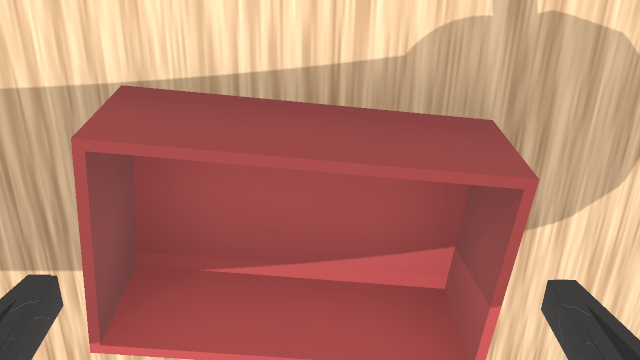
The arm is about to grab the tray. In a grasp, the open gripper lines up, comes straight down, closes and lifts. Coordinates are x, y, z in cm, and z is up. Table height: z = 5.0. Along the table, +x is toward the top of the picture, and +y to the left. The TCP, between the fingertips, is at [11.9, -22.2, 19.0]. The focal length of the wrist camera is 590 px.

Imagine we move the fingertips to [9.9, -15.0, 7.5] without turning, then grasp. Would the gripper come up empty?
No.

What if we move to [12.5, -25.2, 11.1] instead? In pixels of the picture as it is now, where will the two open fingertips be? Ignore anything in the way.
[263, 104] and [552, 109]
